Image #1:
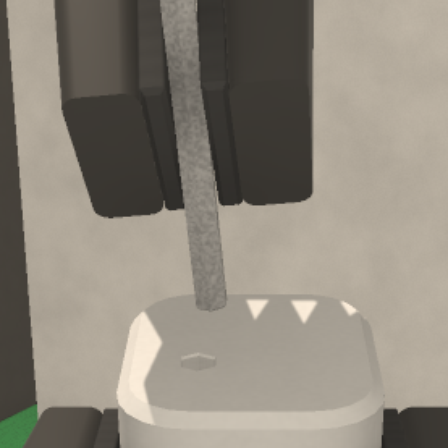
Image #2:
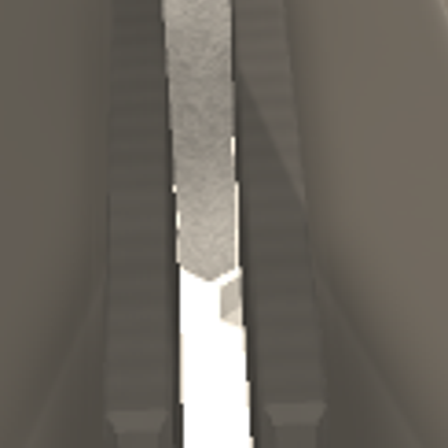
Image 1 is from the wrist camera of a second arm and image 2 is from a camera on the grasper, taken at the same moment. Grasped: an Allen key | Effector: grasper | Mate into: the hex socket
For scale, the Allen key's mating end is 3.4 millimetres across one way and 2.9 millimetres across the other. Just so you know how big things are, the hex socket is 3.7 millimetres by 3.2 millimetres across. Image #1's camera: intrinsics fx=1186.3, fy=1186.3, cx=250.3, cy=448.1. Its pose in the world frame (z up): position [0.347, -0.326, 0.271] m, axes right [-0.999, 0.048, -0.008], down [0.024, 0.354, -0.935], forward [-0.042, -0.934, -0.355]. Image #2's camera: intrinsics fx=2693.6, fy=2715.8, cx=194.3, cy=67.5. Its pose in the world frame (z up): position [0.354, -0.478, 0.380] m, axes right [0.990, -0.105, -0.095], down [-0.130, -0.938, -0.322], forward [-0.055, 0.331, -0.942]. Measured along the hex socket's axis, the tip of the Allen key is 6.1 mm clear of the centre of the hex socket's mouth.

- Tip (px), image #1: x=212, y=305
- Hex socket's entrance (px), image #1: x=197, y=361
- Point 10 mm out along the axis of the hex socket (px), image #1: x=195, y=268
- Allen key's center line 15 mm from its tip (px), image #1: x=195, y=154
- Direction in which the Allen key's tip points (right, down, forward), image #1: [0.09, 0.86, 0.50]
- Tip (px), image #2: x=208, y=255
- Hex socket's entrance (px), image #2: x=248, y=299
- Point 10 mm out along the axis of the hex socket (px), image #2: x=230, y=221
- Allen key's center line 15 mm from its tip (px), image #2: x=202, y=124
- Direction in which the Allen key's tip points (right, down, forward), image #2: [0.02, 0.47, 0.88]
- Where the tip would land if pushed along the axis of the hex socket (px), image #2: x=220, y=302
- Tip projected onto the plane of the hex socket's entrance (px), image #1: x=213, y=361

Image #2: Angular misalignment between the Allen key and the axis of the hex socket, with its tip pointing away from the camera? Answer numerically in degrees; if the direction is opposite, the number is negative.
1.1

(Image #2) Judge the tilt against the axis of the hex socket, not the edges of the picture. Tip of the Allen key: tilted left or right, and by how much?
Left by 4.9°

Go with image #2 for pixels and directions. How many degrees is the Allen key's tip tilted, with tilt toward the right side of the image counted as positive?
-4.9°

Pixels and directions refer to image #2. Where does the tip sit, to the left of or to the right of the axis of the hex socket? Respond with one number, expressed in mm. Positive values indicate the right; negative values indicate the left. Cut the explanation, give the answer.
-1.5

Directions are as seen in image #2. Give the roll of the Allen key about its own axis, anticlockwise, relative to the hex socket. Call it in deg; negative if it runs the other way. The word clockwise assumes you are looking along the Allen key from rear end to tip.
-1.9

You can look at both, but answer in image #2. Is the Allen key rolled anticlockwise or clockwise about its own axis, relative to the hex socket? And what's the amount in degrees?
Clockwise, 1.9 degrees
